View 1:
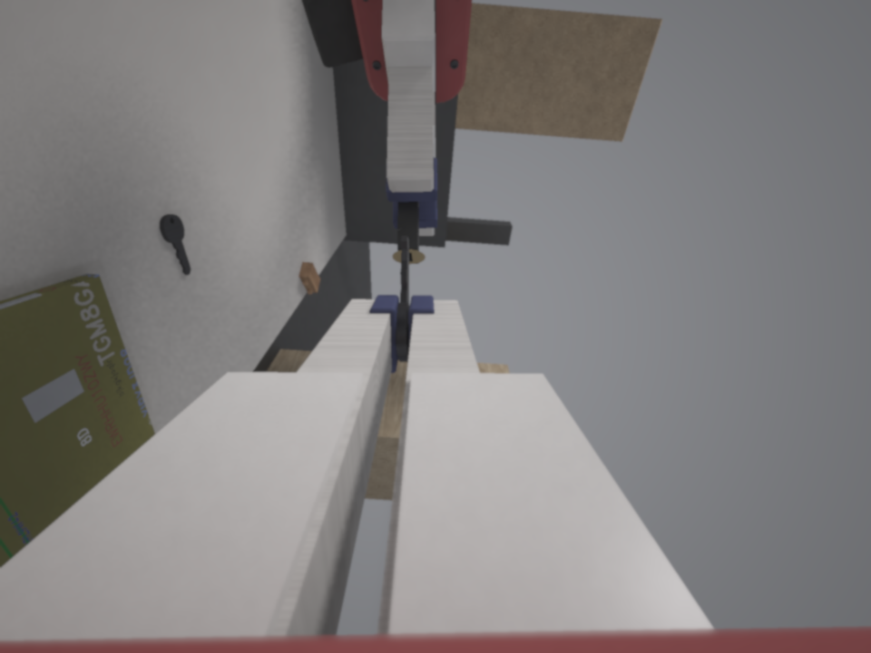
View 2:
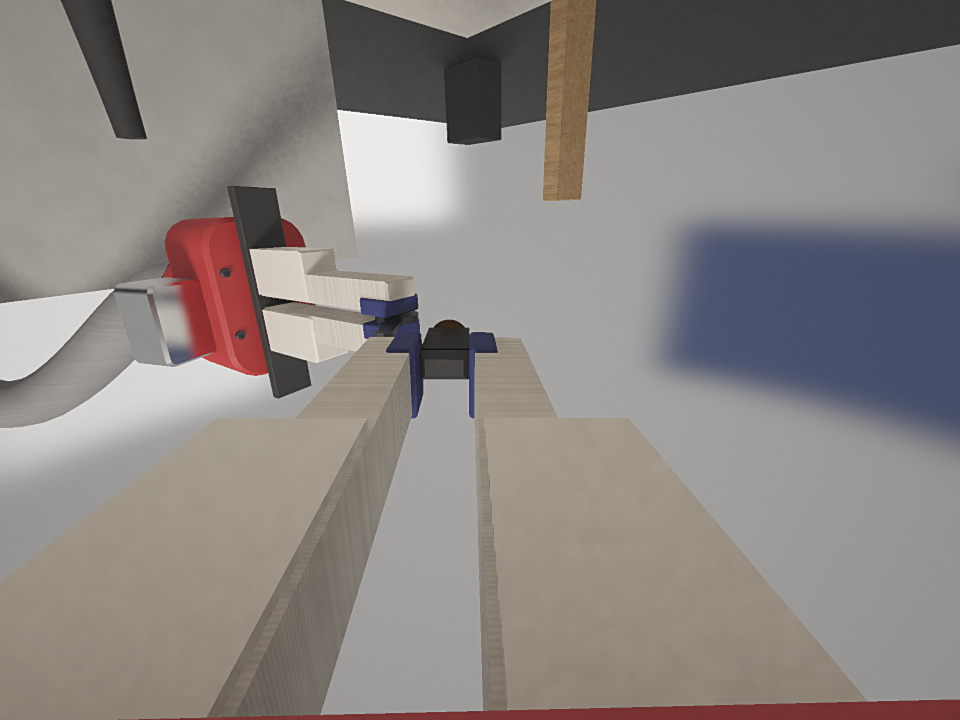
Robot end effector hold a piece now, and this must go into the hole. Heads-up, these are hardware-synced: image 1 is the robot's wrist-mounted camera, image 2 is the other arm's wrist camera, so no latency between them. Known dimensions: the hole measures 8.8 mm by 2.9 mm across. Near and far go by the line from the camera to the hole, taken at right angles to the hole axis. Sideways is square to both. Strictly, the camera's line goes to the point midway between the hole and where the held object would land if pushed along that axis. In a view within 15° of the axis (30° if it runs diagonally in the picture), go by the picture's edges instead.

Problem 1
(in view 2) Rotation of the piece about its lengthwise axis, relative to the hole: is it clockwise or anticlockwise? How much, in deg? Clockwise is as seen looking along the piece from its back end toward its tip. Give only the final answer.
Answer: 1.6° anticlockwise

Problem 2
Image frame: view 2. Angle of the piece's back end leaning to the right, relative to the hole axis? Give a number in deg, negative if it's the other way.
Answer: 0.3
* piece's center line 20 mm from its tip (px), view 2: (390, 323)
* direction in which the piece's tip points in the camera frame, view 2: [0.02, 0.32, -0.95]
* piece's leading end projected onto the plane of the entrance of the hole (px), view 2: (377, 340)

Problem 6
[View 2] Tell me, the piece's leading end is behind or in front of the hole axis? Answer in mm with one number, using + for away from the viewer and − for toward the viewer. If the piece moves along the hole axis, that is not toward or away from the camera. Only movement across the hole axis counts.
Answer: 12.6

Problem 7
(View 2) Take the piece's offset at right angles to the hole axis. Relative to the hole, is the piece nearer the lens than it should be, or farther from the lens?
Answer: Farther
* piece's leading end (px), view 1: (405, 237)
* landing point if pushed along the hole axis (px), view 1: (405, 224)
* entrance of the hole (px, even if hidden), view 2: (449, 338)
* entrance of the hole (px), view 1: (408, 257)
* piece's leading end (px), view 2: (380, 336)

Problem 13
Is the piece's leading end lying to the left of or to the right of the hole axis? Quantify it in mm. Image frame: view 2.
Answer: 22.5 mm left
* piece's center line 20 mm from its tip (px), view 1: (404, 291)
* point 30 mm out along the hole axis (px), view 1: (408, 325)
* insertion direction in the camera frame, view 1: [-0.02, -0.97, 0.25]
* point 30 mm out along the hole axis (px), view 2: (452, 319)
